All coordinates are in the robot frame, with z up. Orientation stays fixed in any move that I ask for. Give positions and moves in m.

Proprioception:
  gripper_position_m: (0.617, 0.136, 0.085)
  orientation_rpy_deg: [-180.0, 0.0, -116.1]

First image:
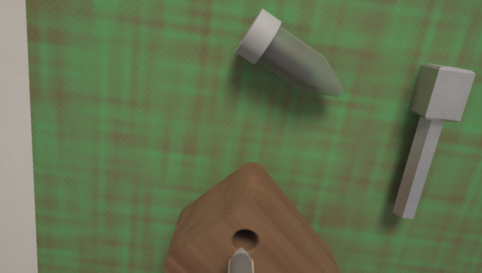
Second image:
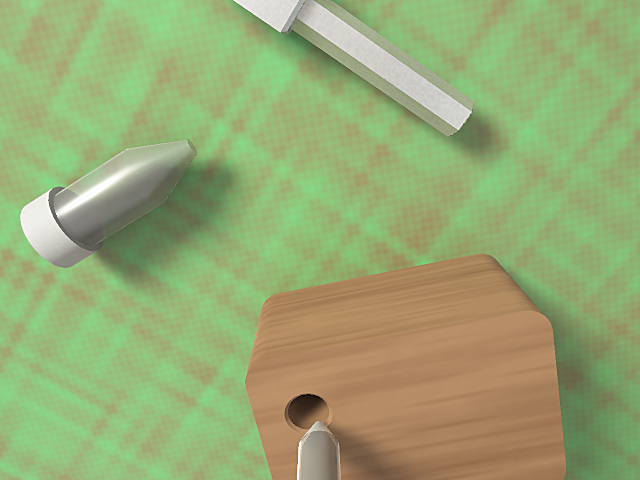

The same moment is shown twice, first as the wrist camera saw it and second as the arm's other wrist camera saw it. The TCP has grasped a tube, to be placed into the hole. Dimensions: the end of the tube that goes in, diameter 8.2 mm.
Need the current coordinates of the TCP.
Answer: (0.617, 0.136, 0.085)
